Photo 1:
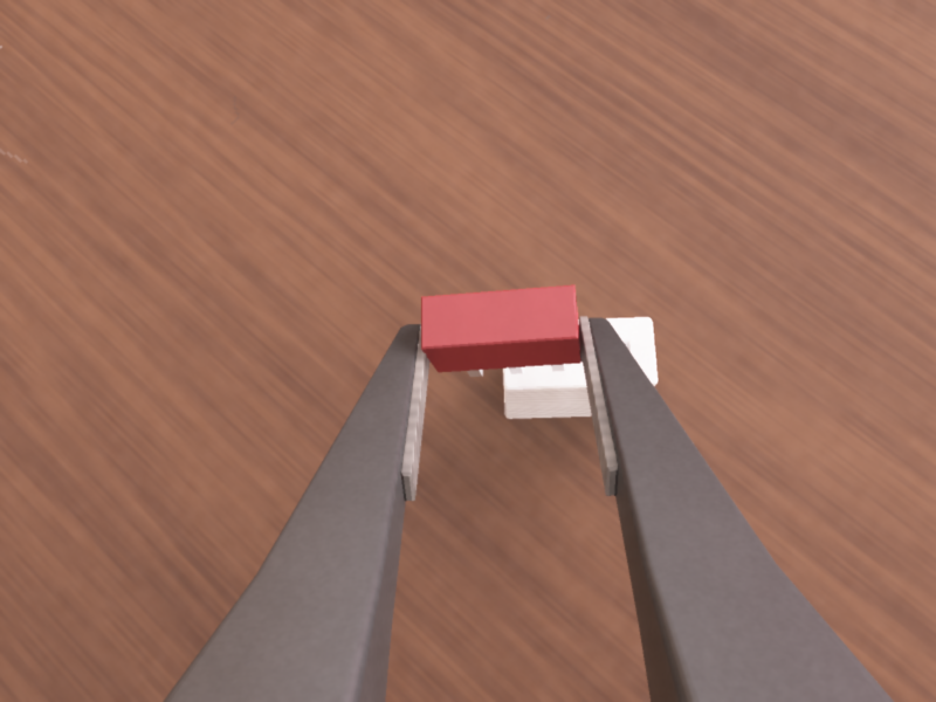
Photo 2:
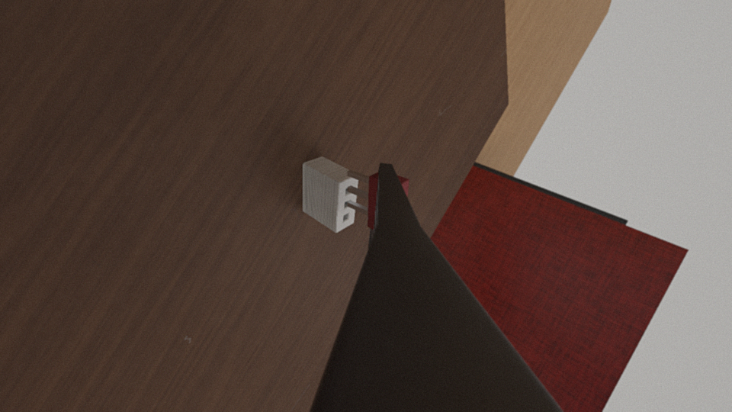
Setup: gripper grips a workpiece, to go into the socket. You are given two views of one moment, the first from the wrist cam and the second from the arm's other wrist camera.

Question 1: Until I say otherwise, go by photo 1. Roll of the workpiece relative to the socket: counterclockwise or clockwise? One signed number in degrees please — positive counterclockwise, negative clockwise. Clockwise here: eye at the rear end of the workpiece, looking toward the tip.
0
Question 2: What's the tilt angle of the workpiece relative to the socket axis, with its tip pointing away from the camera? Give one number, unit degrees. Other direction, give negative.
1
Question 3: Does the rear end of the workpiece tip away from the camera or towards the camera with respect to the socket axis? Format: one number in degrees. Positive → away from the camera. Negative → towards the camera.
-1
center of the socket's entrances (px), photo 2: (347, 204)
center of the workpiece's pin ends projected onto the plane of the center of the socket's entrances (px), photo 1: (517, 372)
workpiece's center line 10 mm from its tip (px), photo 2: (365, 195)
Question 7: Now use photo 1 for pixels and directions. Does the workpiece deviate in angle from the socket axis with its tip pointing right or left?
right
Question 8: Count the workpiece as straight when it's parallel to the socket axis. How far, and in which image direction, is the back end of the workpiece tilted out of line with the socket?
6° to the left
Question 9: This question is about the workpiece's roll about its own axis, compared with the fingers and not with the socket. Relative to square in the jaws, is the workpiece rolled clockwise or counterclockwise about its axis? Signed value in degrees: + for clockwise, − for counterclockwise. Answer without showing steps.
0
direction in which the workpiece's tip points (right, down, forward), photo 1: [0.16, 0.29, 0.94]
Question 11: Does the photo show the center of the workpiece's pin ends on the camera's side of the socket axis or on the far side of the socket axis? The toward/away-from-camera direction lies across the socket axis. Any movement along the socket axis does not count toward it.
camera's side
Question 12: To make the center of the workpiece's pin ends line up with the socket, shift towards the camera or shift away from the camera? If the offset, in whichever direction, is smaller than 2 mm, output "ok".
away
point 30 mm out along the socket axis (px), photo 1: (592, 297)
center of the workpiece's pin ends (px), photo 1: (517, 368)
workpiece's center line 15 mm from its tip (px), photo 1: (508, 344)
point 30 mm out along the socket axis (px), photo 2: (394, 232)
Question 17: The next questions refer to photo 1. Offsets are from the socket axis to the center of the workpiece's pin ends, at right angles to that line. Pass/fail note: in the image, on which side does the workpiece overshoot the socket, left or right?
Left
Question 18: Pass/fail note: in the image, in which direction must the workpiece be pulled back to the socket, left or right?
Right
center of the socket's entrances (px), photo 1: (578, 352)
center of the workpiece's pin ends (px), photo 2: (348, 188)
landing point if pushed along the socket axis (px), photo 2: (343, 185)
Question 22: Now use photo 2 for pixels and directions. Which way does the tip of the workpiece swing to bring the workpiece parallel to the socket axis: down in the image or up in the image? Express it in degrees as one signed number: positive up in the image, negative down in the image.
5
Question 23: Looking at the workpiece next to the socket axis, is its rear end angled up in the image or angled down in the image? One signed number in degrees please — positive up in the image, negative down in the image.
5
